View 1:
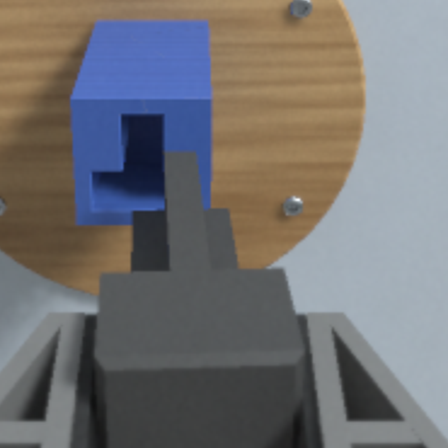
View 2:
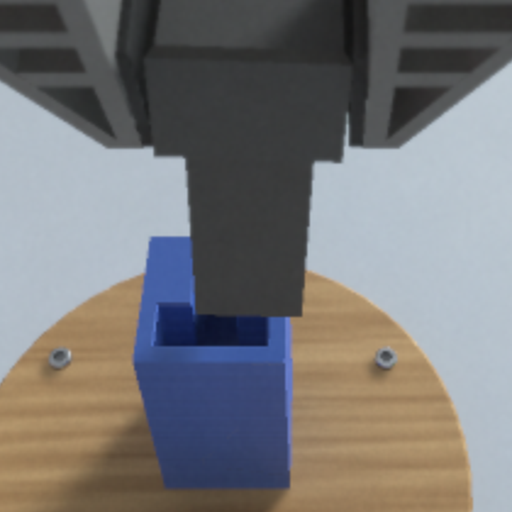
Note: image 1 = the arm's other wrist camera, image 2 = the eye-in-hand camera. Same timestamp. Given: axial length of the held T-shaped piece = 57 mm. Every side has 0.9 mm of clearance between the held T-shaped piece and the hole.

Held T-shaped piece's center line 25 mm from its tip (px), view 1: (187, 278)
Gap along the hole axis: 8.2 mm

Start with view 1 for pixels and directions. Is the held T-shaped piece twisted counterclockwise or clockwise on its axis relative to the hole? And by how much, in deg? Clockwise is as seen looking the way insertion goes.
0 degrees
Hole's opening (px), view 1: (142, 163)
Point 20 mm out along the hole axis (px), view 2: (203, 218)

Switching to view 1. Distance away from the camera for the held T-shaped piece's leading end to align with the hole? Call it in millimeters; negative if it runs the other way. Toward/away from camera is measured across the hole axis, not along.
-0.8

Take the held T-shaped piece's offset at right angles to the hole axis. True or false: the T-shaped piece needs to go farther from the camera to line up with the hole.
False

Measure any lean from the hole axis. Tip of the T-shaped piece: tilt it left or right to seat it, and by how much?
Right by 3°
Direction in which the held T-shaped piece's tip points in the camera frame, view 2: [-0.05, 0.69, 0.73]
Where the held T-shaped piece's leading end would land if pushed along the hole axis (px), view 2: (253, 303)

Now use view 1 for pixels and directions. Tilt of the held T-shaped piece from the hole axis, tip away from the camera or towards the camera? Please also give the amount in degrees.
1 degree towards

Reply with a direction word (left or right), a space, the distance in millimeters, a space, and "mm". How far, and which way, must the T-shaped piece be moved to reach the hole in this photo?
left 6.3 mm
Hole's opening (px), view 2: (213, 295)
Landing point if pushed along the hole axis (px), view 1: (180, 171)
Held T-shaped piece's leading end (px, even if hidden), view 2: (251, 273)
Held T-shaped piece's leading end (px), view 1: (180, 192)
